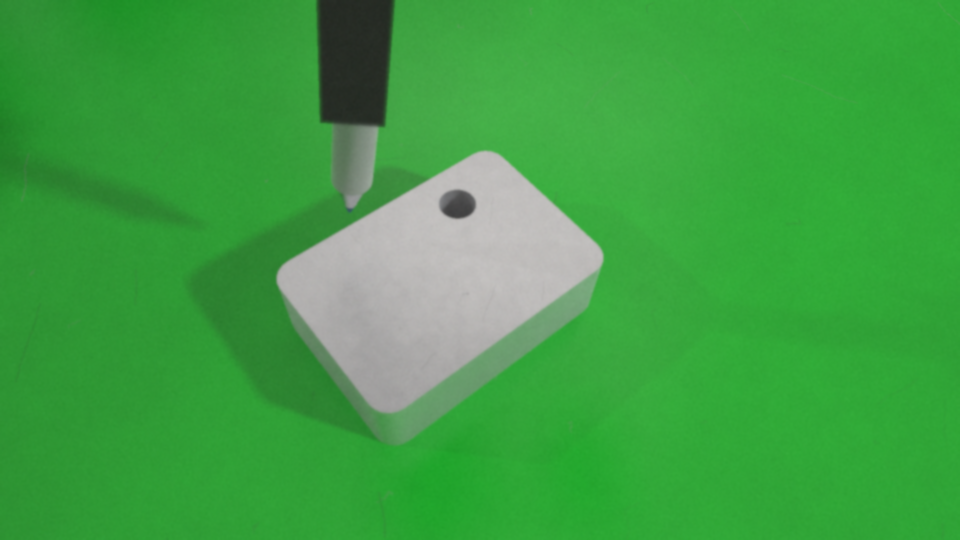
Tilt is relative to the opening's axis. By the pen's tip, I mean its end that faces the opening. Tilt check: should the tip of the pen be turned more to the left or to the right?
right
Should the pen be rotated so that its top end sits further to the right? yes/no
no
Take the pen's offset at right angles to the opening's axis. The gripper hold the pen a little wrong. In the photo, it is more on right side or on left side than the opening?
Left side
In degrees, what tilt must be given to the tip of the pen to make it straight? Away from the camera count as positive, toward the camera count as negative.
-6°
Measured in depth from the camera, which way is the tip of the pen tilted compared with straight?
Away from the camera
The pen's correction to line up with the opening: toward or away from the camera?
Away
